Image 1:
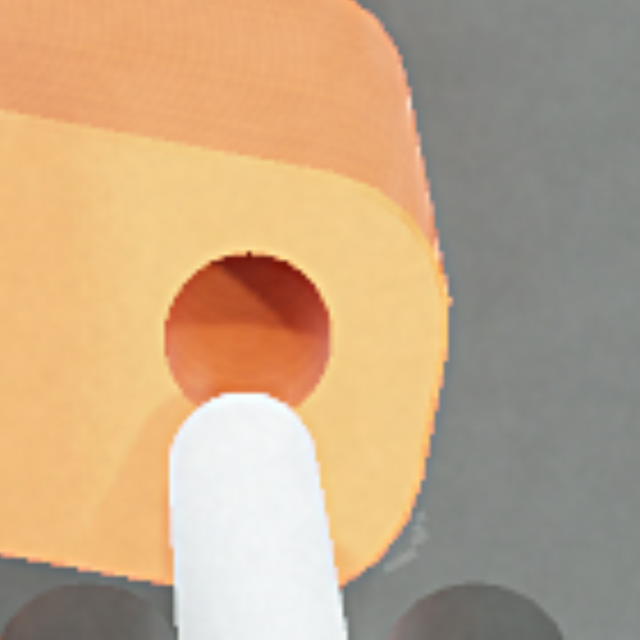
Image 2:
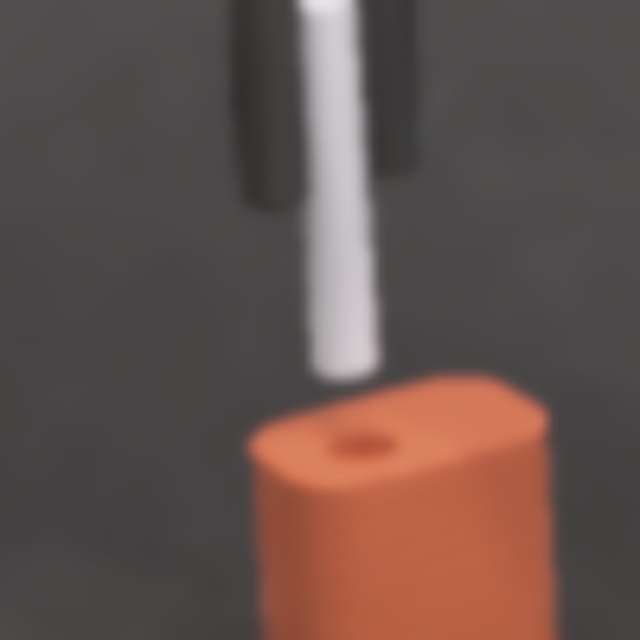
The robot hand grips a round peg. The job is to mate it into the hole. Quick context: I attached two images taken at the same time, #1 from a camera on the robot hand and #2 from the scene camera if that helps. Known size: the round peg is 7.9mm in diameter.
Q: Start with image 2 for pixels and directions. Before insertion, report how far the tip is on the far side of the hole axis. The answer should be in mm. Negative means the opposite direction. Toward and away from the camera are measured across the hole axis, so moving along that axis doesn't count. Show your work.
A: Image 2: tip at [345, 364], hole at [361, 446]
Image 1: tip at [242, 468], hole at [248, 337]
Let g be the gap along the axis, d the offset away from image 2's camera, and s the offset to the right in image 2
s ≈ -1.4 mm
In image 2 it looks 10.3 mm out along the axis: 0.93 g + 0.37 d = 10.3
In image 1 it looks -0.5 mm across the axis (right is positive): -0.62 d - 0.78 s = -0.5
Solving: g = 10.1 mm, d = 2.6 mm
=> 2.6
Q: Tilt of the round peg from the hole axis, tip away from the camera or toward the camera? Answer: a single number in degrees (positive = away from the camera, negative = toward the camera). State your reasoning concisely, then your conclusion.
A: If it were straight, the round peg would be seen about 69° from end-on
It's seen about 66° from end-on
Its tail end leans 69 - 66 = 3° toward the camera, so its tip points away from the camera
=> 3
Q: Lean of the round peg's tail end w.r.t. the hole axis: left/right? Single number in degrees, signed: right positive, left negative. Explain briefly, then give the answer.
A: Tip at [345, 364]
30 mm back along its center line: [330, 140]
If it were straight, that would be at [332, 135]
The difference has a component of 2.0 px left
At about 8.06 px/mm, that's 2.0 / 8.06 = 0.2 mm
Its tail end leans asin(0.2 / 30) = 0° that way
=> 0
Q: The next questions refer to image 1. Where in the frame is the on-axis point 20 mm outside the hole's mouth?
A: [252, 496]
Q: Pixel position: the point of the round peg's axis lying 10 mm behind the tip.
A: [251, 549]
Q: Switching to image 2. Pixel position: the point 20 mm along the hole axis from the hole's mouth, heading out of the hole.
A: [353, 295]
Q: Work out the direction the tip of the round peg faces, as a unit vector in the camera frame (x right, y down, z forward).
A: [0.04, 0.98, 0.21]
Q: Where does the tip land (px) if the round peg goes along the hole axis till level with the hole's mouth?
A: [350, 440]
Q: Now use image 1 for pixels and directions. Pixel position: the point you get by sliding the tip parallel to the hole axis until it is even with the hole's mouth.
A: [240, 390]
